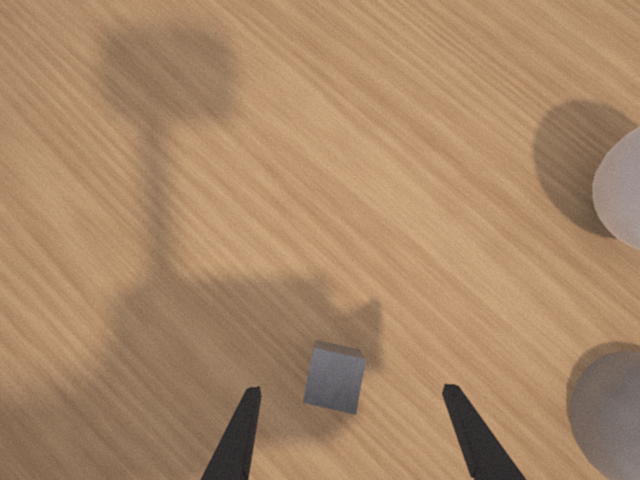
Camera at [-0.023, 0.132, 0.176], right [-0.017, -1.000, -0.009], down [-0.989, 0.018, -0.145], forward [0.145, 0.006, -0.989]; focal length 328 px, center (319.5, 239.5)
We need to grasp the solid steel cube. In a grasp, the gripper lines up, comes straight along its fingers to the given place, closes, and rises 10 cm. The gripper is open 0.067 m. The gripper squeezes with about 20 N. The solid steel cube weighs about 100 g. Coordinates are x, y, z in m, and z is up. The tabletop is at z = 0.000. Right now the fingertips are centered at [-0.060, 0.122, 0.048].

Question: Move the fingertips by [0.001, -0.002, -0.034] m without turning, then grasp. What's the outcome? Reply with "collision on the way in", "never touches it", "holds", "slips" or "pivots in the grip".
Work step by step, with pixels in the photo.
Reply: Open fingertips: [279, 366] and [421, 364]
Their height above the table: 0.014 m
Way in: clear.
The fingers overlap it by 0.015 m from their tips.
Width at the pads: 0.024 m
Once gripped, the pads press on it head-on.
Weight: about 100 g
Center of mass: [333, 373]
The pads can hold that.
Answer: holds

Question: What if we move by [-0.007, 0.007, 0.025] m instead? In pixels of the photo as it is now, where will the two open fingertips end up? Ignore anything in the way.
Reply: [222, 444] and [452, 441]

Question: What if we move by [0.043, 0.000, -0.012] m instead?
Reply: [267, 275] and [425, 273]
